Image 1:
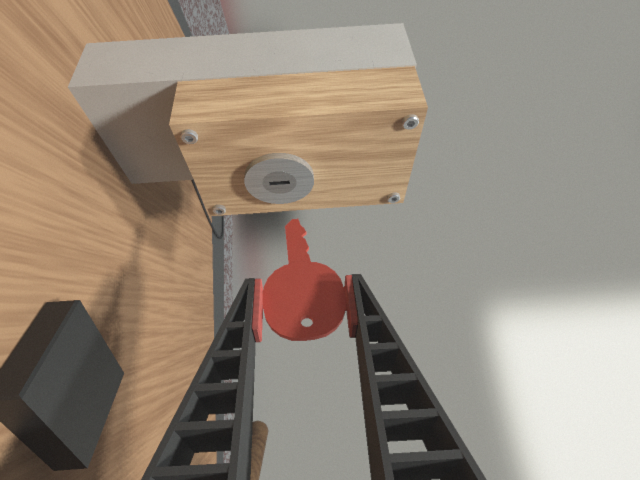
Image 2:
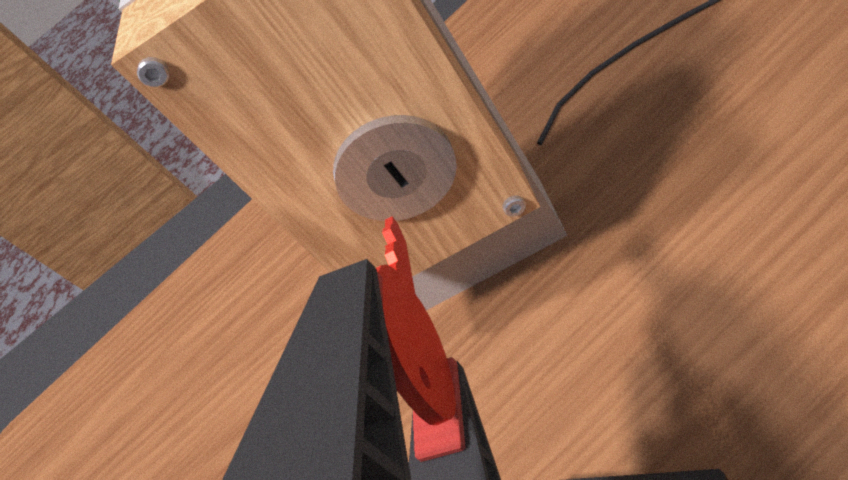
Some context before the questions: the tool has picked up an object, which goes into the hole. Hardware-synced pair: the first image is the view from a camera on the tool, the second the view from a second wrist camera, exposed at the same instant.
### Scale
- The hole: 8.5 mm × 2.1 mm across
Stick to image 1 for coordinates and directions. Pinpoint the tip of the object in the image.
[295, 220]

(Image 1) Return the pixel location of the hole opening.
[279, 182]

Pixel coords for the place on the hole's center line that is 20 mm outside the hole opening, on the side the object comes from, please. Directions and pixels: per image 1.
[280, 222]

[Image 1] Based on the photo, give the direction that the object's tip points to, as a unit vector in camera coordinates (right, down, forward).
[-0.12, -0.82, 0.56]

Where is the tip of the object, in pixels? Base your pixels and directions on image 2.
[391, 221]

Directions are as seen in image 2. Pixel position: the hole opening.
[396, 174]

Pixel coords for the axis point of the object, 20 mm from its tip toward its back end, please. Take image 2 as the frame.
[402, 289]

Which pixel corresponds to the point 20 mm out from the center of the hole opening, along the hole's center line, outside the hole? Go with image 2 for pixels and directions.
[412, 231]

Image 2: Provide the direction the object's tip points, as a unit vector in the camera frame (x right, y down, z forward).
[-0.14, -0.65, 0.74]

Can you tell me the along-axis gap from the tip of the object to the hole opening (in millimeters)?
21 mm

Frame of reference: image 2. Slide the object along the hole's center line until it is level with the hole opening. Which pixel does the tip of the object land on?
[376, 162]

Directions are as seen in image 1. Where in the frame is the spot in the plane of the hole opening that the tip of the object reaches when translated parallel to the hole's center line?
[293, 179]

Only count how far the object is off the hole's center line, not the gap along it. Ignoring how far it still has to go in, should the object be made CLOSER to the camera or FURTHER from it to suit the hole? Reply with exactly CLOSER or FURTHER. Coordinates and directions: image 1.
FURTHER

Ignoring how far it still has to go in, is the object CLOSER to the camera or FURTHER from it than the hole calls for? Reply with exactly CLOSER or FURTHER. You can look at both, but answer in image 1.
CLOSER

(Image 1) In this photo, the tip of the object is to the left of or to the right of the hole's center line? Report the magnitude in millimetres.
Right, 6 mm

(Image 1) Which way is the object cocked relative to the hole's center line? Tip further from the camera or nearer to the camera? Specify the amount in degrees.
Further, 2.3°

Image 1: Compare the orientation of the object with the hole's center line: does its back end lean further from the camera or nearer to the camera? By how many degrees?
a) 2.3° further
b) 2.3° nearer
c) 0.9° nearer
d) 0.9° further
b

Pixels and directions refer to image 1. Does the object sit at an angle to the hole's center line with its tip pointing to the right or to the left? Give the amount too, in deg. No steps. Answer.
Left, 3.3°

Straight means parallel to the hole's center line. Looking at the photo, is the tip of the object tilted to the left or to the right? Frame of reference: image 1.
To the left.

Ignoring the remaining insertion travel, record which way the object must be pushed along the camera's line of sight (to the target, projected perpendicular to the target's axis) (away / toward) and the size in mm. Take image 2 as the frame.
Away, 5 mm

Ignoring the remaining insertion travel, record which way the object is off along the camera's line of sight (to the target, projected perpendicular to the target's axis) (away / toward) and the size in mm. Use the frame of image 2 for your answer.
Toward, 5 mm
